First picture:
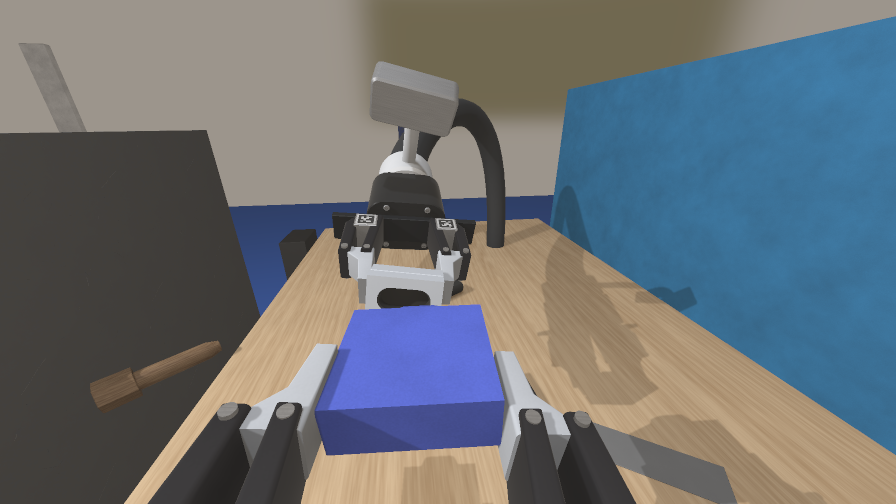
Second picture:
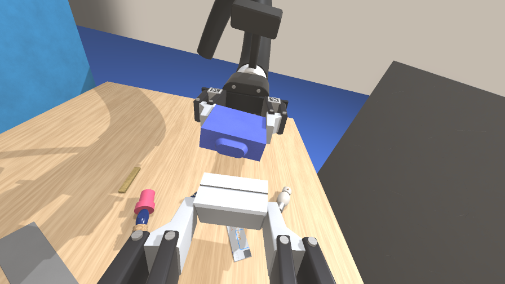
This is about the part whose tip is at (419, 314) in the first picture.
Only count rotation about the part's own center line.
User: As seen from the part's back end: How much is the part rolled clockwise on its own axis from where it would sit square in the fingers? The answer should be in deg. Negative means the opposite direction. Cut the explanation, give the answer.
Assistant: -7

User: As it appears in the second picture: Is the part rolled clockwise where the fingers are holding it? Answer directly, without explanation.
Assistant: Yes

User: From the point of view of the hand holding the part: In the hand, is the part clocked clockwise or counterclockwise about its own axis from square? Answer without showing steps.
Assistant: Counterclockwise
